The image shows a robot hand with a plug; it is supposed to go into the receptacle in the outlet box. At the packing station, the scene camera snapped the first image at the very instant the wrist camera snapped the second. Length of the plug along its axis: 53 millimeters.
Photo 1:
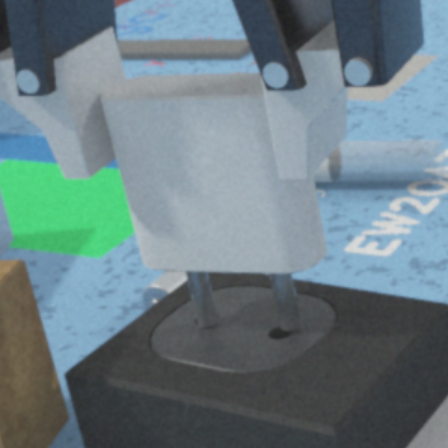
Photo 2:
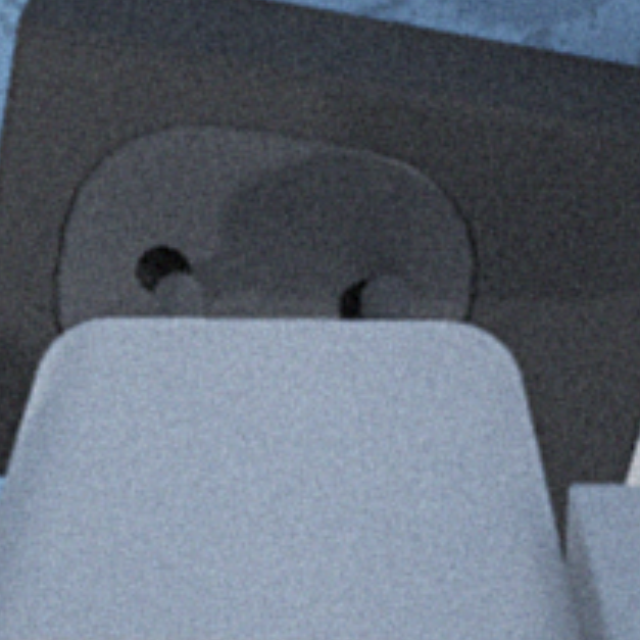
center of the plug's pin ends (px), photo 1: (249, 325)
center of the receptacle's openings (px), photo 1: (243, 325)
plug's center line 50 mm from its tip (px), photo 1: (199, 101)
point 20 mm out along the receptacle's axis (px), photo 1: (225, 240)
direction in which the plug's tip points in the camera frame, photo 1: [0.12, 0.91, 0.39]
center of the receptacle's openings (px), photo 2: (264, 288)
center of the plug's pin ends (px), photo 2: (282, 293)
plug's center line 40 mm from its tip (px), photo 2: (271, 589)
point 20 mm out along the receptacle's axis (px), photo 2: (262, 413)
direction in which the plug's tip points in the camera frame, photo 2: [0.02, -0.27, 0.96]
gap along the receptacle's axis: 0.4 mm
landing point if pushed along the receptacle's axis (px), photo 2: (282, 291)
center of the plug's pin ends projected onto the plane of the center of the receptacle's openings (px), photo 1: (250, 326)
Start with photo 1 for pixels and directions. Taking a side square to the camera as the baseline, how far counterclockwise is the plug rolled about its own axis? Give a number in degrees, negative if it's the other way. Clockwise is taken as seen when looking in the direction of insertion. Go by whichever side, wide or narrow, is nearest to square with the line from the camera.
-31
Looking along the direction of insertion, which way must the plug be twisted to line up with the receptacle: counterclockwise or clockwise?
clockwise
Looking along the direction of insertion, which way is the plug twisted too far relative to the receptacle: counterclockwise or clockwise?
counterclockwise
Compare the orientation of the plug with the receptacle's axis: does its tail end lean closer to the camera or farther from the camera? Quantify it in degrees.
farther, 1 degree
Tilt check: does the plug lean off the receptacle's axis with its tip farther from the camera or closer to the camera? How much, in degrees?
closer, 1 degree
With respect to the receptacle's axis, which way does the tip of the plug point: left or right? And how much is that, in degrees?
right, 1 degree
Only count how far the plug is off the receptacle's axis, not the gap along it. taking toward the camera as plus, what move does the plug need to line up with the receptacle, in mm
-1.1 mm
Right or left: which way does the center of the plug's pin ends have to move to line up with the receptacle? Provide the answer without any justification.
left
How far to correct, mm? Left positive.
1.3 mm
